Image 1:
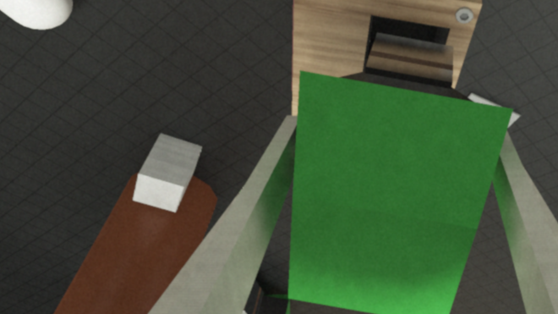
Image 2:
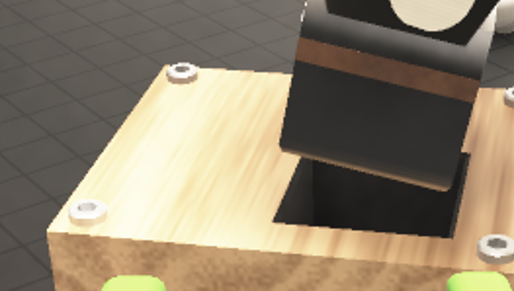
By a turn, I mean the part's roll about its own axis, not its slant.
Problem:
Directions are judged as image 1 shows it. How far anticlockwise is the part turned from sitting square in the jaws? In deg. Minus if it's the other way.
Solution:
-9
